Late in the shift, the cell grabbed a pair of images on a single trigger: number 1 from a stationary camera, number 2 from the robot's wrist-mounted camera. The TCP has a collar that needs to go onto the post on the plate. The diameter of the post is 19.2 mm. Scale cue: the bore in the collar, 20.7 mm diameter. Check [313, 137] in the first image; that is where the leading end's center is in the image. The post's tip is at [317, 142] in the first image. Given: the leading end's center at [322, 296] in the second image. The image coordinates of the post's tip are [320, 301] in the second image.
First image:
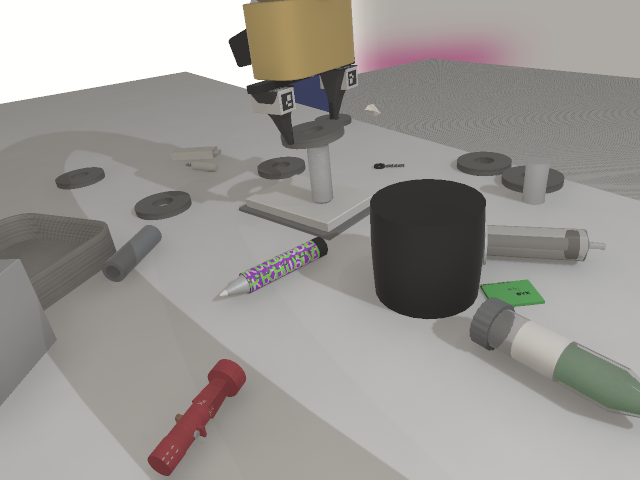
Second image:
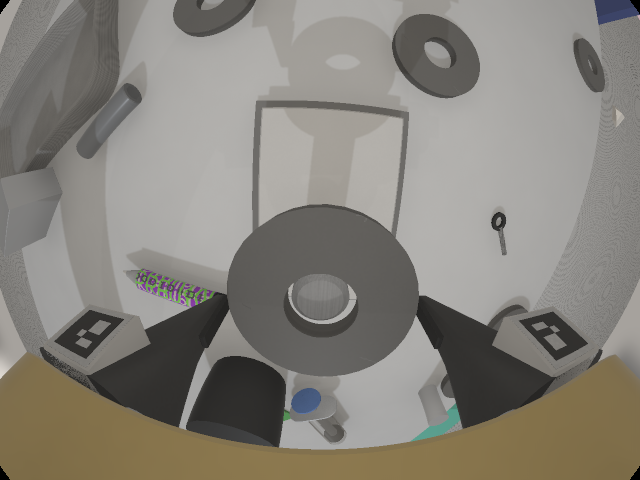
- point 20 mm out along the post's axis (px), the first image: [314, 119]
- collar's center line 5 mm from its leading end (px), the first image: [312, 132]
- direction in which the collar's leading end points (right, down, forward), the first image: [0.18, 0.86, 0.47]
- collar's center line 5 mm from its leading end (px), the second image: [321, 304]
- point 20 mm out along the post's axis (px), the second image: [319, 343]
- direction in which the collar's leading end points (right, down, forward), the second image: [0.07, -0.26, 0.96]
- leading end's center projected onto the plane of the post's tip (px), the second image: [322, 289]
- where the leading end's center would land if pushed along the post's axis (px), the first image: [313, 142]

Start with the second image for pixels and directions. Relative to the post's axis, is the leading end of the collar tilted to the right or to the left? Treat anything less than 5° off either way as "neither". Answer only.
neither

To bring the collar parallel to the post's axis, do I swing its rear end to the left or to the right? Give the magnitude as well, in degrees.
right, 4°

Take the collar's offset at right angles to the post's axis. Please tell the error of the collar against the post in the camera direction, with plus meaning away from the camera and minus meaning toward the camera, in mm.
-4.3 mm

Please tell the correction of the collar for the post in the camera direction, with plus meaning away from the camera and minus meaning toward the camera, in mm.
+4.3 mm

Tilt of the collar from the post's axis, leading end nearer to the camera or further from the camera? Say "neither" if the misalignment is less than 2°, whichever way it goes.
further

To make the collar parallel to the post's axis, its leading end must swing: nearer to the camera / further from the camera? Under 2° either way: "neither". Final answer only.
nearer

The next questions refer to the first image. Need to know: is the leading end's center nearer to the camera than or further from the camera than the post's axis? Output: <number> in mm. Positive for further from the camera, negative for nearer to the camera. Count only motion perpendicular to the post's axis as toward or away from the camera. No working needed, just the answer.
3.2
